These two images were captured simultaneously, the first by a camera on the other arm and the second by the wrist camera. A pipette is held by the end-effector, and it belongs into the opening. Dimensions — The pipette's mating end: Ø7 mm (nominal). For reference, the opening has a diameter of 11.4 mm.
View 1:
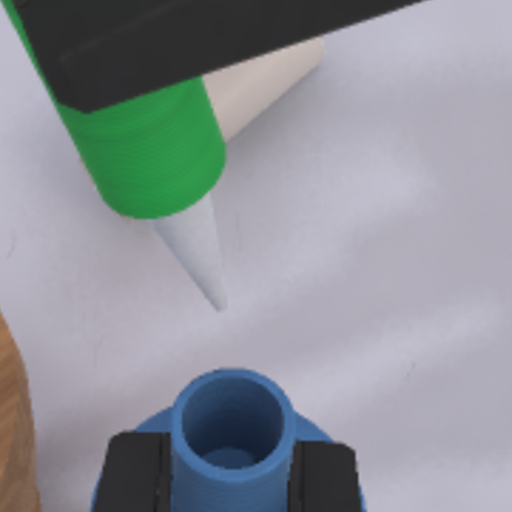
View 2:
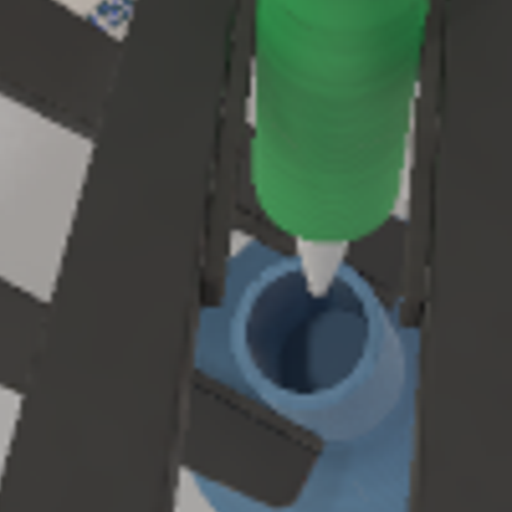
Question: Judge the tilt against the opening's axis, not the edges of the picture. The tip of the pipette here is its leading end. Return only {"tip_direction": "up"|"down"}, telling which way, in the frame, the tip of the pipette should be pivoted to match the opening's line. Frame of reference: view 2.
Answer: {"tip_direction": "up"}
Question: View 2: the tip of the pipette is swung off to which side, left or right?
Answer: left
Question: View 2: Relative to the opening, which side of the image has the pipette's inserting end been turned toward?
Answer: Left
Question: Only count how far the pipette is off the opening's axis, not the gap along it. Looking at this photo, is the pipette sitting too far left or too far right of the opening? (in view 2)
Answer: It's sitting too far right.
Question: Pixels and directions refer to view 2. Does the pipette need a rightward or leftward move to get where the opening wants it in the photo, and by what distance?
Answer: Leftward, 3.6 mm
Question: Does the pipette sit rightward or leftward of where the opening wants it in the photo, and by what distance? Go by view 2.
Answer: Rightward, 3.6 mm
